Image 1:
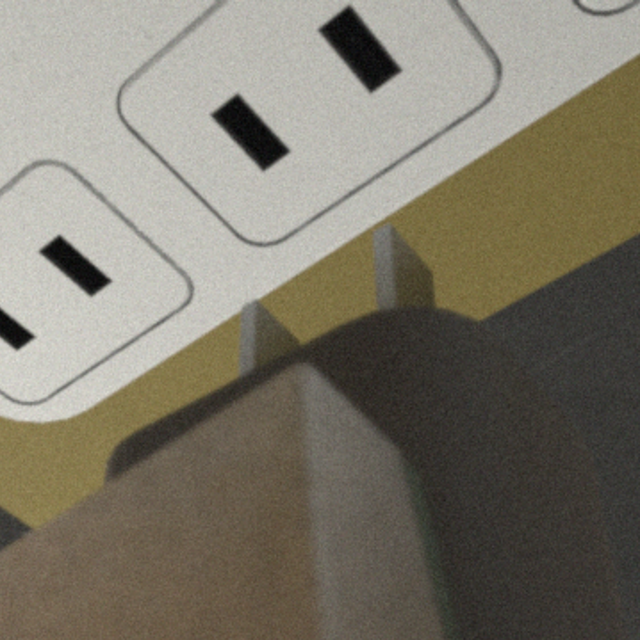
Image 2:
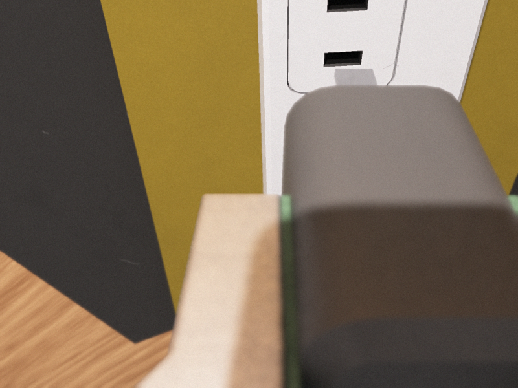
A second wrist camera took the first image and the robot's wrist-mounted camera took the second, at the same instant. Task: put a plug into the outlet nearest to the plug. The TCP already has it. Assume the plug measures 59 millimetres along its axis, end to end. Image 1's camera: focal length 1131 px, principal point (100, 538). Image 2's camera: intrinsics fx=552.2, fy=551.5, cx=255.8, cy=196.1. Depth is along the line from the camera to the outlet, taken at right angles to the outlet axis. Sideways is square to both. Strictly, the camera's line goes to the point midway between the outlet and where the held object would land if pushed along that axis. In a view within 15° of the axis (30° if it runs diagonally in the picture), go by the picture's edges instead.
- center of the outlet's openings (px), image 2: (345, 32)
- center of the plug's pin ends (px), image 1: (334, 286)
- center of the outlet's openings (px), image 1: (303, 93)

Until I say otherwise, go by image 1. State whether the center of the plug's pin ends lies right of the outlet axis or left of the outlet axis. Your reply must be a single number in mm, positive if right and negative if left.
2.1

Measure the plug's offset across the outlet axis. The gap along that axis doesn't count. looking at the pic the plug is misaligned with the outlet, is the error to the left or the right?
to the right
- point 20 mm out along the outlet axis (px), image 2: (363, 85)
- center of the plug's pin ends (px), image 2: (348, 103)

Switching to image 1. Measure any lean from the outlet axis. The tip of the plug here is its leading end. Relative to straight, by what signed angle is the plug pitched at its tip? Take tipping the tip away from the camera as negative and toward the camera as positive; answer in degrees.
+4°

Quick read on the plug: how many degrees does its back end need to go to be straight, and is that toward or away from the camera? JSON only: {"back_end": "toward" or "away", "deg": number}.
{"back_end": "toward", "deg": 4}

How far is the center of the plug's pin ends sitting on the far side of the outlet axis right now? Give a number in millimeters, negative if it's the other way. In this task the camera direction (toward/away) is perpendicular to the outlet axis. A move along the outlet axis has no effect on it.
2.9

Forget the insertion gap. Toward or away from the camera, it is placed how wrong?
Too far away from the camera
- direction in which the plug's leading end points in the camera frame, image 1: [0.10, -0.82, 0.57]
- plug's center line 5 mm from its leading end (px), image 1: (335, 330)
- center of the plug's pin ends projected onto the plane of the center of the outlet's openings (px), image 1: (327, 119)
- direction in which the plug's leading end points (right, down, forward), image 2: [0.00, -0.67, 0.74]
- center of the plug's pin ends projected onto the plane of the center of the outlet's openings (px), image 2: (328, 33)
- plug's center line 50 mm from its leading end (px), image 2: (405, 350)
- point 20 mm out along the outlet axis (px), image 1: (306, 220)

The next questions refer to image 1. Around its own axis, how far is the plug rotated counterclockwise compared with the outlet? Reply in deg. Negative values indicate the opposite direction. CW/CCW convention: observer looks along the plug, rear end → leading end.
-2

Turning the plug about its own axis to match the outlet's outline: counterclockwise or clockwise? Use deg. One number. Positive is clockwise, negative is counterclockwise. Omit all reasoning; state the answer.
-2

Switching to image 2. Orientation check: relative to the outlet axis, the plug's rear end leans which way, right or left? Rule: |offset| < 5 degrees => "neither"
neither

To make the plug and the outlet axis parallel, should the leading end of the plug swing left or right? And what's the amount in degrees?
left, 2 degrees
